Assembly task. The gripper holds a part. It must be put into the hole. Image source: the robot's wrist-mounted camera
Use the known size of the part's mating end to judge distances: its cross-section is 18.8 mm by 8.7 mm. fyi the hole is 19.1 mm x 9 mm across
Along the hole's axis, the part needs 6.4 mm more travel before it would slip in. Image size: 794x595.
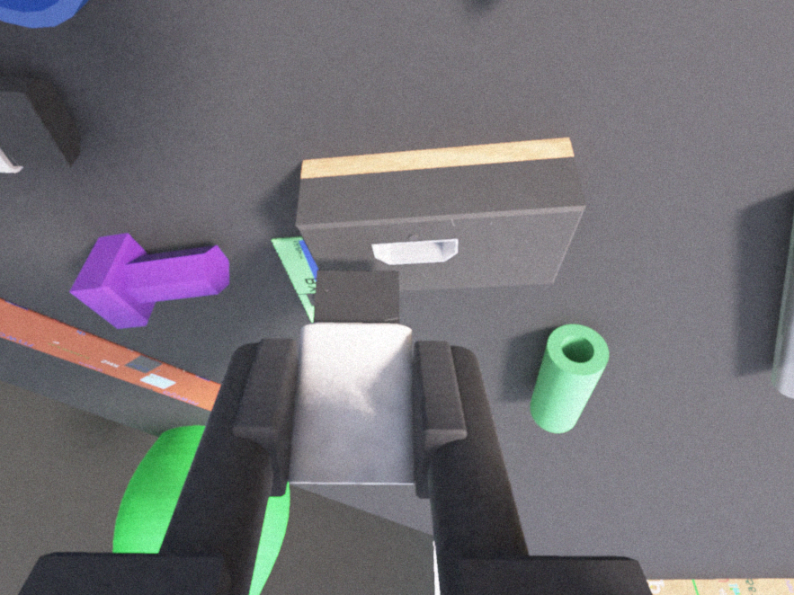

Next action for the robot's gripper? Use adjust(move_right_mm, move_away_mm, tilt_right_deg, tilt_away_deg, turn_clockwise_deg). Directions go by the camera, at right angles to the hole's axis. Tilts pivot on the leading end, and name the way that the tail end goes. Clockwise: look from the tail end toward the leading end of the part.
adjust(13.7, -1.2, 0, -3, -9)

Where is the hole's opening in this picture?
(415, 252)

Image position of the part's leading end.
(358, 278)

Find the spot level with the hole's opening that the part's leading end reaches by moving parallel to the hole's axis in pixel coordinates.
(359, 255)

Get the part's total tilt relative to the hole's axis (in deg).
3
